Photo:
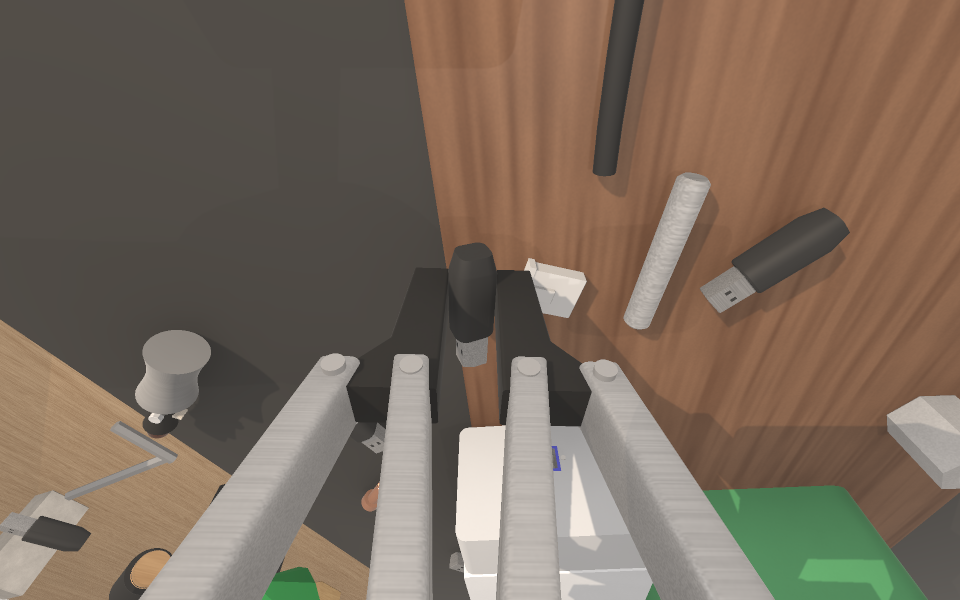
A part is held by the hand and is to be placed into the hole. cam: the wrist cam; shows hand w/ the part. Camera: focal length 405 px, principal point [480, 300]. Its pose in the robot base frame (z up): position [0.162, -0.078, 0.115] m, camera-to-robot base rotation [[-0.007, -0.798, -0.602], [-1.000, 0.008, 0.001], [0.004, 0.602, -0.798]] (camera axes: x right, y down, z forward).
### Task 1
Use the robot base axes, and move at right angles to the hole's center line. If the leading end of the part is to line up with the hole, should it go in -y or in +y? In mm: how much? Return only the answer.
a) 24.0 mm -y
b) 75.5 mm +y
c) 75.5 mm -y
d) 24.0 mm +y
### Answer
a

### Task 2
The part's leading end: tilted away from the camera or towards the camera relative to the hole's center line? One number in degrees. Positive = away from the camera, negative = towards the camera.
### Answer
1

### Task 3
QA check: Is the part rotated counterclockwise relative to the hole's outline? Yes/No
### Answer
Yes

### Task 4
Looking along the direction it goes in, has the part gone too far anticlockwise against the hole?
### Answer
Yes

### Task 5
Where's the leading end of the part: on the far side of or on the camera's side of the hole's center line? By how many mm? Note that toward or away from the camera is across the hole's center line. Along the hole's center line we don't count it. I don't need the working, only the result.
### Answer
2.3 mm to the camera's side

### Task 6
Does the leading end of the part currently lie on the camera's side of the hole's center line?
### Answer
Yes

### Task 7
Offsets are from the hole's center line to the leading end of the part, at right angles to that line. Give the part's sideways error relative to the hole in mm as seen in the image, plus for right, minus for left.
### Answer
-24.0 mm

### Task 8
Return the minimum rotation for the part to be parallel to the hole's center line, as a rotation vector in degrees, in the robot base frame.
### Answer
[0, 1, 7]

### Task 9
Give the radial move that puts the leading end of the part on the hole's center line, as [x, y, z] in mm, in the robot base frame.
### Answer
[2.0, -24.0, -2.0]
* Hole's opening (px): [546, 458]
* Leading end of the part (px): [470, 358]
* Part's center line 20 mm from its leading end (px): [471, 308]
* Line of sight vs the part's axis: 43°
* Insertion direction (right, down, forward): [0.09, 0.79, 0.60]
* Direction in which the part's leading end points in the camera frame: [-0.03, 0.78, 0.62]
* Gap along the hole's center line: 61.5 mm
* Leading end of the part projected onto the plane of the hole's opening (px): [486, 466]
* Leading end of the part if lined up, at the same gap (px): [547, 348]
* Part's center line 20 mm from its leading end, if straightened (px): [462, 307]
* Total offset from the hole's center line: 24.2 mm
